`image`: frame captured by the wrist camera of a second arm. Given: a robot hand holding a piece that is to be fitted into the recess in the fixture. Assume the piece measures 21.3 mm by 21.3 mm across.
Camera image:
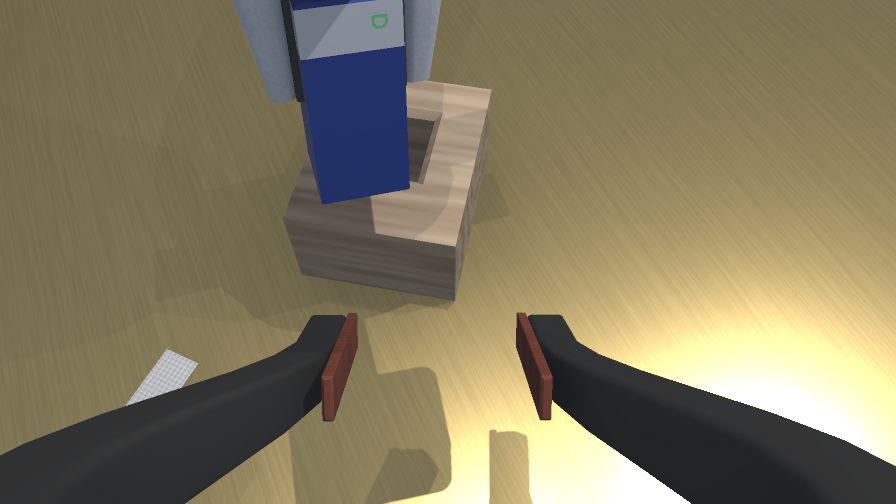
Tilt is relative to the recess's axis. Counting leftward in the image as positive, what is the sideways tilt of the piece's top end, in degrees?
-3°
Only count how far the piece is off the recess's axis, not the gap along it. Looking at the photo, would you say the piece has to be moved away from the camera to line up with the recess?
Yes
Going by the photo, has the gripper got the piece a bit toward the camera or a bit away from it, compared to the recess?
A bit toward the camera, 21.8 mm.
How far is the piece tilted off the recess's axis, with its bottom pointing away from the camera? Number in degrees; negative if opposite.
-13
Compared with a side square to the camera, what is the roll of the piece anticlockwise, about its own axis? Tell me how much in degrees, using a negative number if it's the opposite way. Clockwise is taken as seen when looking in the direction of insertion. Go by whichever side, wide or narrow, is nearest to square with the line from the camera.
8
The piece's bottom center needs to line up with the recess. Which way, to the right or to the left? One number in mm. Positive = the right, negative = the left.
8.7
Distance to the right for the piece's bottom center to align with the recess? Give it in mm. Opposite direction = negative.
8.7
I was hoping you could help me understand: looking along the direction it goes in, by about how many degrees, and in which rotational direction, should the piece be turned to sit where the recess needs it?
28° clockwise
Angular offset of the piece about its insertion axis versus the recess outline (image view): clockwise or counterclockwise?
counterclockwise
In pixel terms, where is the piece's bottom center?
(357, 172)
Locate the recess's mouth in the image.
(386, 140)
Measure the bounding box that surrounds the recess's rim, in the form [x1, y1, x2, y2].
[336, 105, 434, 177]
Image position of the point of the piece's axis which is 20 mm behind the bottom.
(350, 103)
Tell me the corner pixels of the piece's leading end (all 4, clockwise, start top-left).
(312, 156), (387, 143), (406, 189), (325, 204)
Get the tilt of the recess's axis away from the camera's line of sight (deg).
42
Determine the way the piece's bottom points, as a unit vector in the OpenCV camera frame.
[-0.01, 0.72, 0.70]
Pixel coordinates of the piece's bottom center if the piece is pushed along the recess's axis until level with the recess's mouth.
(363, 205)
